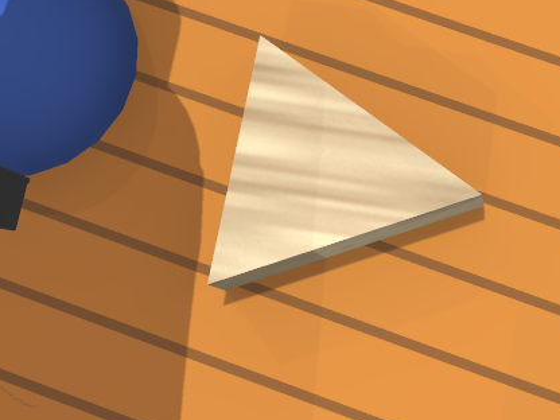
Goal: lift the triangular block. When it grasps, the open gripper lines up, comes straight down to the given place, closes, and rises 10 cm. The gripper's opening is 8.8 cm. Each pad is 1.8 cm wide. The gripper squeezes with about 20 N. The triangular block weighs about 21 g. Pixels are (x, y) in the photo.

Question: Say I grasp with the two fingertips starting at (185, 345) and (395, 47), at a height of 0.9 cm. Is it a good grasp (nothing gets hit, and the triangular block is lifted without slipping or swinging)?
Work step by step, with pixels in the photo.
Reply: Way in: clear.
The fingers overlap it by 1.1 cm from their tips.
Width at the pads: 5.4 cm
Once gripped, the pads press on it head-on.
Weight: about 21 g
Center of mass: (322, 175), 0.9 cm horizontally from the middle of where it's gripped
The pads can hold that.
Answer: Yes
